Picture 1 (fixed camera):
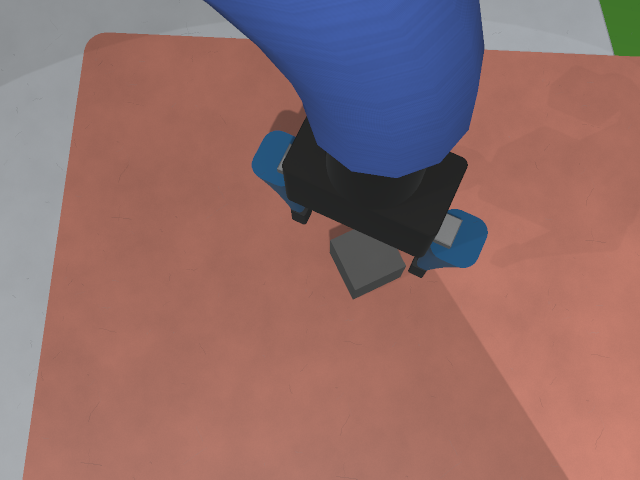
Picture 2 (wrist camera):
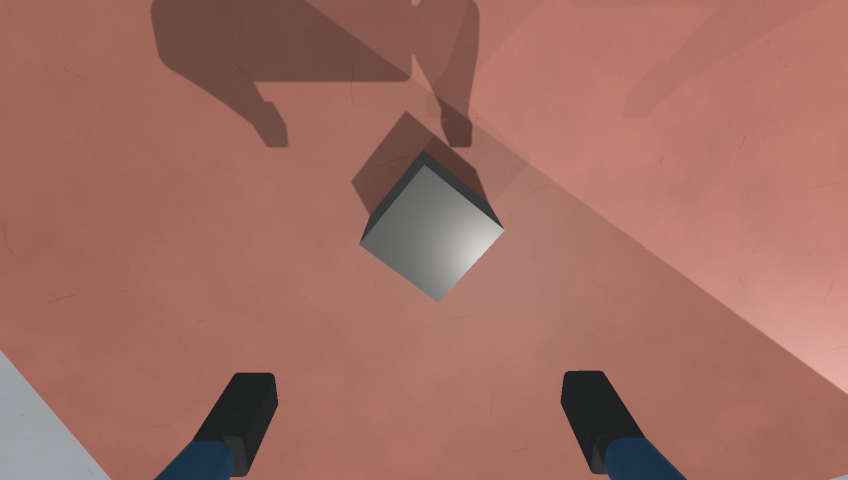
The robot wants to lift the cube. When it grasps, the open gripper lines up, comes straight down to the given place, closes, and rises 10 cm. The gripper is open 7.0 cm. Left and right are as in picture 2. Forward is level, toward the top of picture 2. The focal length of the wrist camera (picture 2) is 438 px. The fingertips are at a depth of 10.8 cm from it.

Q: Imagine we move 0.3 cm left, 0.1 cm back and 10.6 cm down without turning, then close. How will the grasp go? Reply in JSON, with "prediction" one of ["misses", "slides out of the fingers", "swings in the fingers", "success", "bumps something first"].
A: {"prediction": "slides out of the fingers"}

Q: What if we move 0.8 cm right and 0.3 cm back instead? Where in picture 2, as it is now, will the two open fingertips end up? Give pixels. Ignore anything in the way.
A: (311, 398) and (592, 397)

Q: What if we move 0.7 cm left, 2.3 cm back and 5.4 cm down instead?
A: (308, 345) and (493, 345)

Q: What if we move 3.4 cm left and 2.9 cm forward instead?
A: (109, 282) and (423, 281)

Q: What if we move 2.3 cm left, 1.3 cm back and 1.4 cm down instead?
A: (216, 395) and (462, 393)

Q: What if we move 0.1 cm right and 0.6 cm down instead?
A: (290, 373) and (559, 372)

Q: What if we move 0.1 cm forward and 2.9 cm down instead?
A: (305, 326) and (533, 325)

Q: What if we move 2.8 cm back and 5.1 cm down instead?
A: (326, 361) and (512, 360)
